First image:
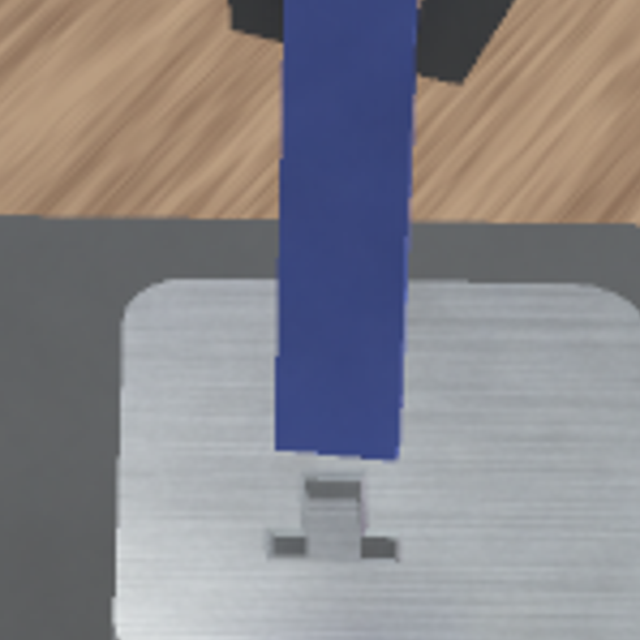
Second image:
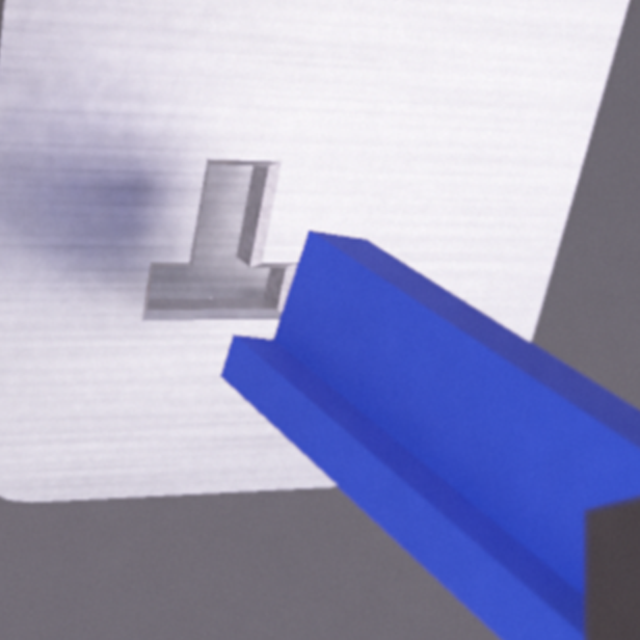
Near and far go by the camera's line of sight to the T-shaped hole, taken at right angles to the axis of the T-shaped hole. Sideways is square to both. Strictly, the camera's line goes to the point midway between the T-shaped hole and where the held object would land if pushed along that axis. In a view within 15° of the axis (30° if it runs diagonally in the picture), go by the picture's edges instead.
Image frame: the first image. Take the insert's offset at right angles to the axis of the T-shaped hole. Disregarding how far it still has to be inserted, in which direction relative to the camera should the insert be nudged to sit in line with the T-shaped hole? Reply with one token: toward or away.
away
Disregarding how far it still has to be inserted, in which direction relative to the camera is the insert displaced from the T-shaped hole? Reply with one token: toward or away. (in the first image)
toward
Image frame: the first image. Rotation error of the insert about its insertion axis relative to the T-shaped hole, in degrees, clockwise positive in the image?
+7
